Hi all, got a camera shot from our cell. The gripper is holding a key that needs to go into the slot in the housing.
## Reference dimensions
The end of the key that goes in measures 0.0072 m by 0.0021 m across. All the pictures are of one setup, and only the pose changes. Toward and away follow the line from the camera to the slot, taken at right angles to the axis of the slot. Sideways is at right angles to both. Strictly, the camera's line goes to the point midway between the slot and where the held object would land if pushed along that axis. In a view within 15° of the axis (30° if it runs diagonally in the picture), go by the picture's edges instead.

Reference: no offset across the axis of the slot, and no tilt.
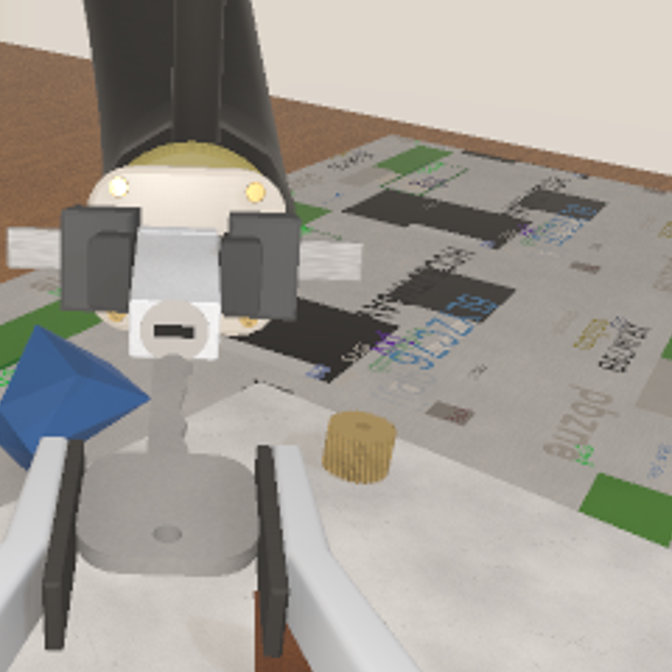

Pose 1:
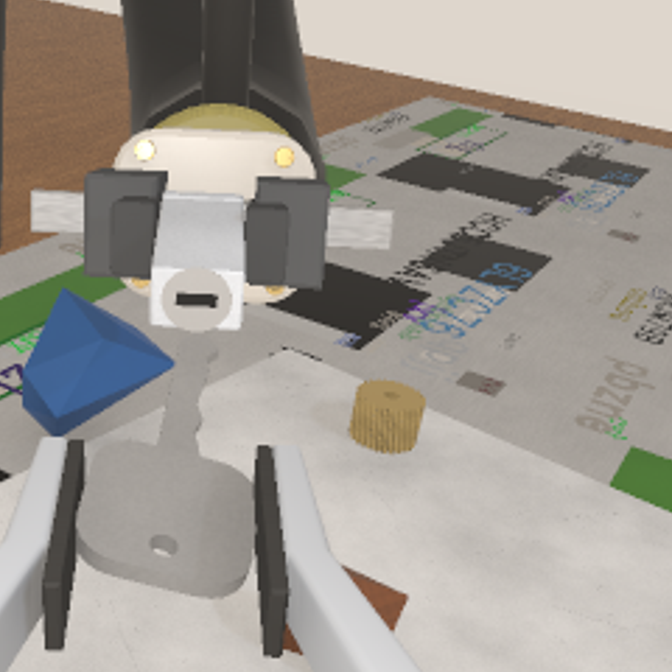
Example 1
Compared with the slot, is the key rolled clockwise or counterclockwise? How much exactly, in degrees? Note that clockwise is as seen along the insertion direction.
Clockwise, 12 degrees
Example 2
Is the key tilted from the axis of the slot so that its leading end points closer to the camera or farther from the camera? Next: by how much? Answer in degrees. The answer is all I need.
Closer, 5 degrees
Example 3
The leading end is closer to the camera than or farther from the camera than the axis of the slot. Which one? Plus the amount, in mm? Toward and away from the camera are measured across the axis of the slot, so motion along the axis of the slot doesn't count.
Farther, 1.9 mm
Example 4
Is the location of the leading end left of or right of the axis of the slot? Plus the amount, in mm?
Right, 1.2 mm
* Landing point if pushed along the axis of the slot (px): (202, 309)

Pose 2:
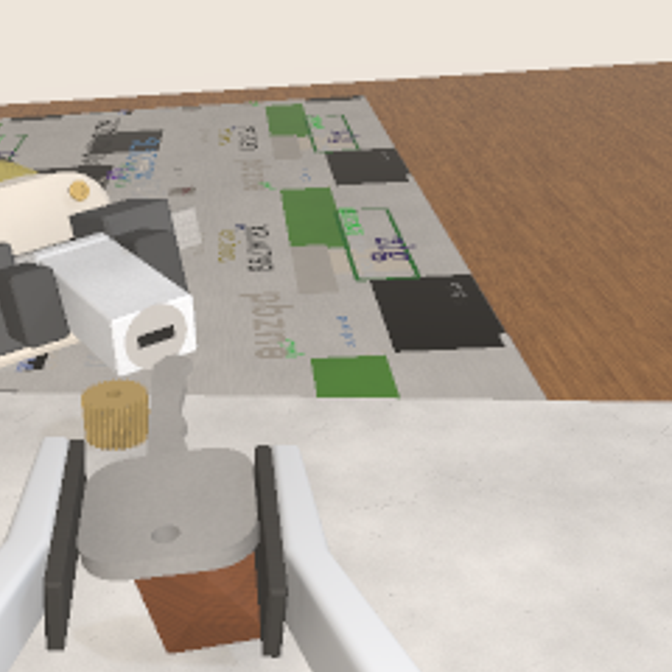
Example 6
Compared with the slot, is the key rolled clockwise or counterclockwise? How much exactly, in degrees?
Counterclockwise, 4 degrees
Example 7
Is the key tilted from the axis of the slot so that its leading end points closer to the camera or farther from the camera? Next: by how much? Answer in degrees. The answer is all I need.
Farther, 21 degrees
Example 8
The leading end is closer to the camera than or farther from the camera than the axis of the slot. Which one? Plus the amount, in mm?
Closer, 0.9 mm
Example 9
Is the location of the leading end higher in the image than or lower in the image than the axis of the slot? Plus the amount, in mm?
Lower, 1.2 mm
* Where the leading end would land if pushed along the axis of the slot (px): (149, 339)

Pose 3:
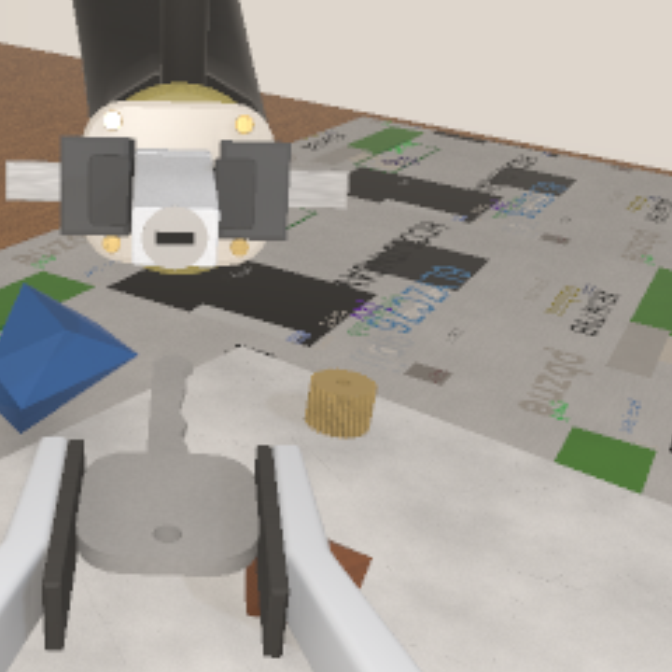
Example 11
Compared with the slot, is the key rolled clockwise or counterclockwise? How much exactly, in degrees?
0 degrees
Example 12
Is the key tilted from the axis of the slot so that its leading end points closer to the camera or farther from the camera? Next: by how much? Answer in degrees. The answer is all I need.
0 degrees
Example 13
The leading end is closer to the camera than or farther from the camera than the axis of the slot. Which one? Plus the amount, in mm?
Farther, 11.1 mm
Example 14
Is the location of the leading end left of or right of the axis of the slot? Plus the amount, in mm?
Left, 1.0 mm
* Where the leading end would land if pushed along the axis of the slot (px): (171, 290)

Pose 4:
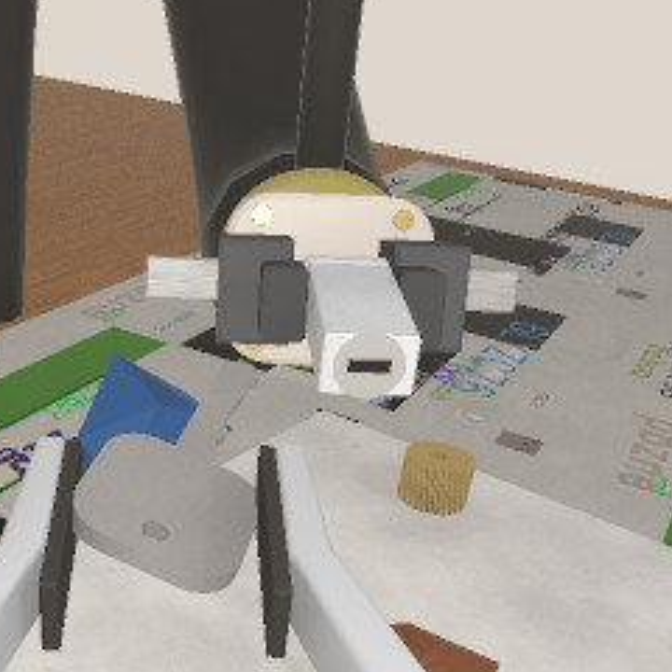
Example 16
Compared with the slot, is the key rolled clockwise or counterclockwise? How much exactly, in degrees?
Clockwise, 16 degrees
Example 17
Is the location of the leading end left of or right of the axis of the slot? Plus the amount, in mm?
Left, 21.7 mm
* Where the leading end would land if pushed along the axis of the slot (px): (244, 365)

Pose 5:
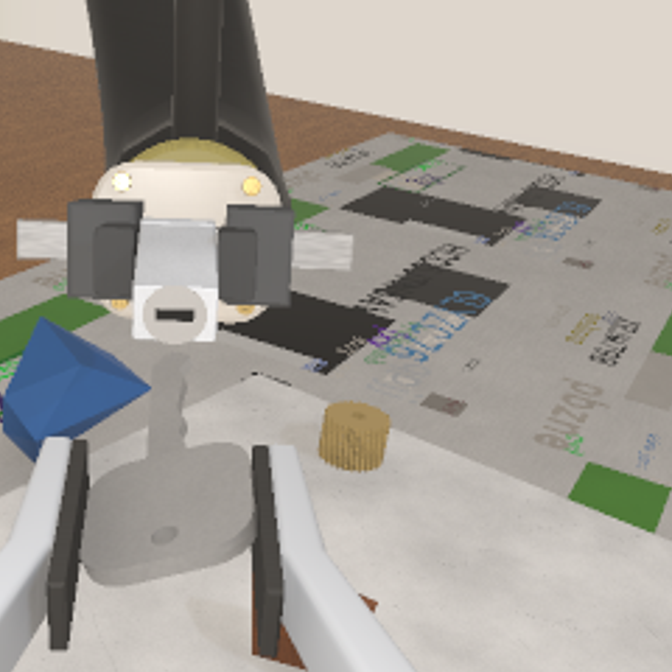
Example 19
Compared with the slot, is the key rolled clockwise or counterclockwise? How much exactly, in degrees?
Counterclockwise, 19 degrees
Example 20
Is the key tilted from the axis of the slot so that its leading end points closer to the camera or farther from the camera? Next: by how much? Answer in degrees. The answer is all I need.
0 degrees
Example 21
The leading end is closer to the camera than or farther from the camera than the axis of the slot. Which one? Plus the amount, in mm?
Closer, 3.8 mm
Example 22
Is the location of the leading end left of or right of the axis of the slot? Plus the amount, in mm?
0.0 mm
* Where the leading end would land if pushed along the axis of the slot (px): (175, 297)

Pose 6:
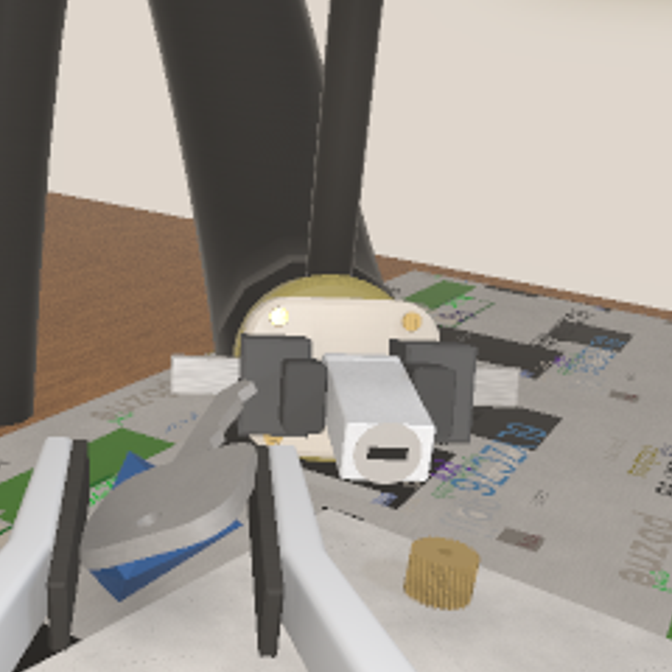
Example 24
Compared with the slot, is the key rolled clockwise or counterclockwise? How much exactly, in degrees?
Counterclockwise, 27 degrees
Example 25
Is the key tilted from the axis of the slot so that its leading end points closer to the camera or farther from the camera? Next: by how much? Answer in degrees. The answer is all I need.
Farther, 5 degrees
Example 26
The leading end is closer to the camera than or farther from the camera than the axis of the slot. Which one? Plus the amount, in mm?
Closer, 24.0 mm
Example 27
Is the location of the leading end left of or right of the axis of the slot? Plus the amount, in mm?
Left, 22.8 mm
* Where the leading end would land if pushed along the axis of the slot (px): (239, 374)

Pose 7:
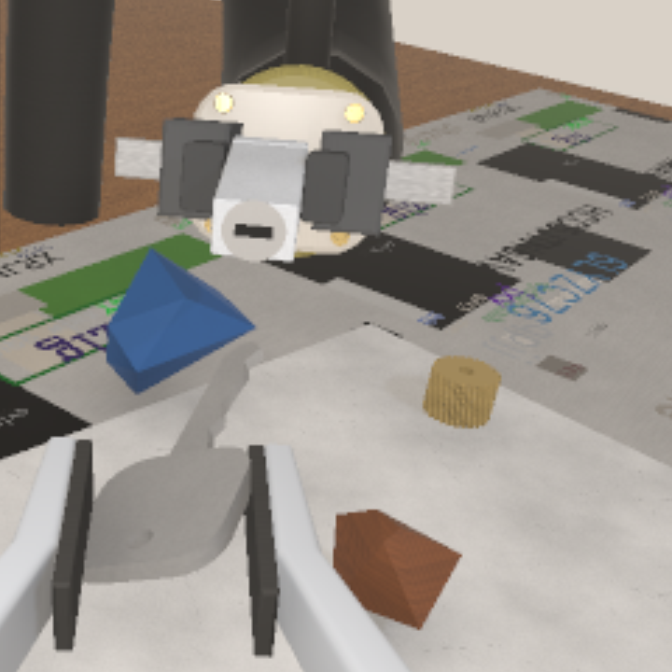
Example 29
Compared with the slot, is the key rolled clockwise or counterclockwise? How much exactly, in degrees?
Counterclockwise, 25 degrees
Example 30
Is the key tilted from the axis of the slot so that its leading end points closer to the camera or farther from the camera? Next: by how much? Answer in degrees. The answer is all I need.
Closer, 5 degrees
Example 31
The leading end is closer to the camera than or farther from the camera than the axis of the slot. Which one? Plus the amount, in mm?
Farther, 5.4 mm
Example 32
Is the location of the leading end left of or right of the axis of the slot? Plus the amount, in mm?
Right, 3.8 mm
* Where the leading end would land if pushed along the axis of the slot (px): (266, 259)
